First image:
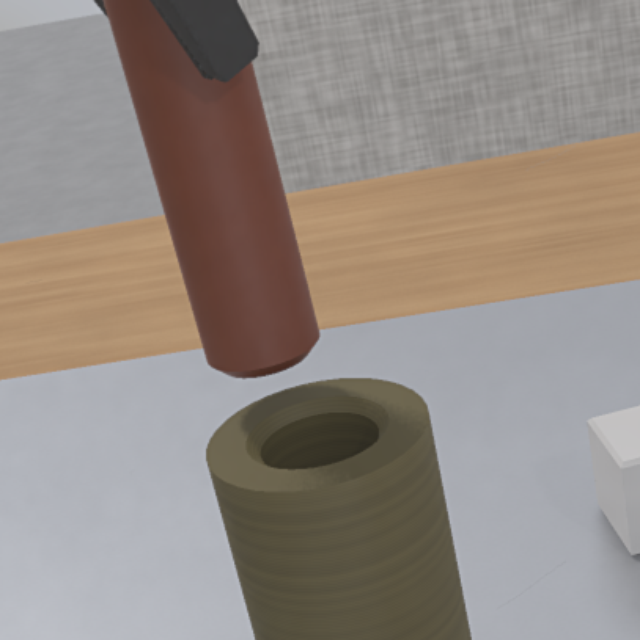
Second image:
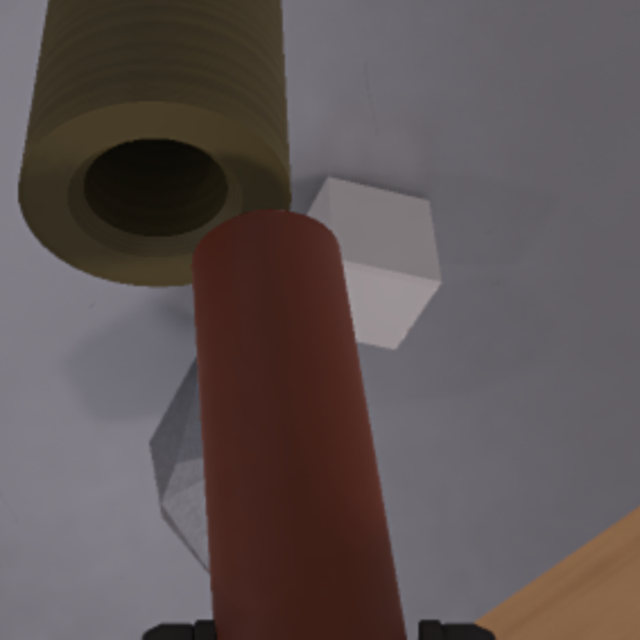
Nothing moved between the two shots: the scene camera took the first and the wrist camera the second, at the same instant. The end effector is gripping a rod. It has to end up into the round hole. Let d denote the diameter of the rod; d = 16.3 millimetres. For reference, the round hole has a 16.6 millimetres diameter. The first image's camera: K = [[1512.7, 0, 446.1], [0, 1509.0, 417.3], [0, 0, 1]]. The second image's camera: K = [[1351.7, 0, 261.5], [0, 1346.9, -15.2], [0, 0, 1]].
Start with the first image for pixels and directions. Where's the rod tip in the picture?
(266, 359)
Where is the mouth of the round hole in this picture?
(317, 431)
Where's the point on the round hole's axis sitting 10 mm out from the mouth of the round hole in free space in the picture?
(302, 367)
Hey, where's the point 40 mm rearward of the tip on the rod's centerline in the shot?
(192, 82)
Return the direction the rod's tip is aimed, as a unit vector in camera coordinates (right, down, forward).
[0.19, 0.89, 0.42]
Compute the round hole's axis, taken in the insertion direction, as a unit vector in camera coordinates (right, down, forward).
[0.16, 0.87, 0.47]
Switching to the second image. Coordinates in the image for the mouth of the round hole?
(155, 200)
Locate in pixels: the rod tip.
(264, 246)
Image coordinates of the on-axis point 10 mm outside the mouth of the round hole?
(151, 269)
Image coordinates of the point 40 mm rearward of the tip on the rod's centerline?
(305, 601)
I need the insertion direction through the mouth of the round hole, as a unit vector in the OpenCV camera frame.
[-0.02, -0.62, 0.78]
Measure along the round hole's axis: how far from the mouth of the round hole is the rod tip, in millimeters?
7.0 mm
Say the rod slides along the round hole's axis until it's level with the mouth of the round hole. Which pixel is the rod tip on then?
(263, 199)
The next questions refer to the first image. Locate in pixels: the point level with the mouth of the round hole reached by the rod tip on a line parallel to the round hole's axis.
(277, 402)
